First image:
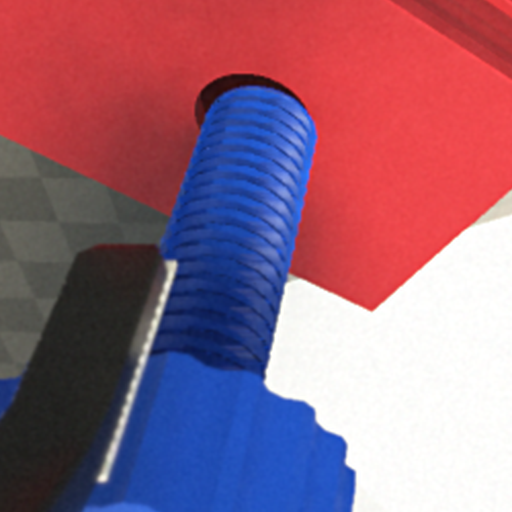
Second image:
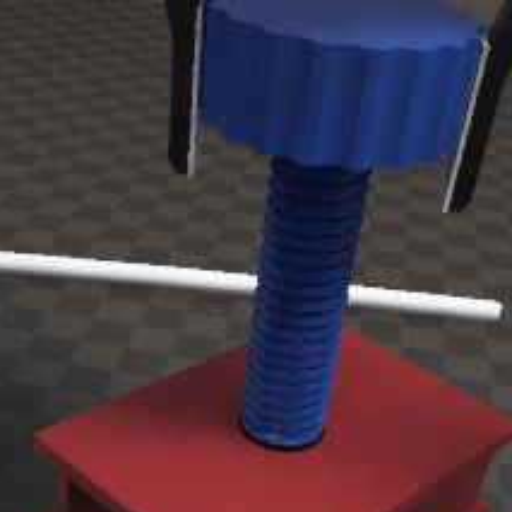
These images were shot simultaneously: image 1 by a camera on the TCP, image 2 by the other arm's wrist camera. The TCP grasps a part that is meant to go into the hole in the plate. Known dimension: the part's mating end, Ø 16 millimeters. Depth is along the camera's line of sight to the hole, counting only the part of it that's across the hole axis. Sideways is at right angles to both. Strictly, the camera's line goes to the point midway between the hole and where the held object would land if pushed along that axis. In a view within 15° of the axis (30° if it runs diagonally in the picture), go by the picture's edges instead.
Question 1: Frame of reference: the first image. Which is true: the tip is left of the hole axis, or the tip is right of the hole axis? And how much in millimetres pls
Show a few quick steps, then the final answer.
Tip at [262, 127], hole at [252, 120]
Gap along the axis ≈ 1.6 mm
Pushed straight in, it lands at [264, 120]
Its miss has a component of 11.0 px right
Scale that way ≈ 7.11 px/mm
Offset = 11.0 / 7.11 = 1.5 mm
So: 1.5 mm right
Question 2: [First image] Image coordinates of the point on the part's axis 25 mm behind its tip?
[226, 256]
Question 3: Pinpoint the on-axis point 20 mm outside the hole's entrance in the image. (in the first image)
[224, 218]
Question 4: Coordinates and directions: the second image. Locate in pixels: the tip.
[281, 423]
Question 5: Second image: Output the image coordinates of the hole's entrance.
[281, 426]
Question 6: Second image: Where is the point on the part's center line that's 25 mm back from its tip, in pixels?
[300, 300]
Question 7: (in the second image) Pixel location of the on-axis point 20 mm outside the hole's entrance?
[295, 330]
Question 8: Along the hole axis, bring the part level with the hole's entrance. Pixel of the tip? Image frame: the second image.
[280, 431]
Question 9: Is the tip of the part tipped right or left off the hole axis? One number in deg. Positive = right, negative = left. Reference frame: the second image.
0
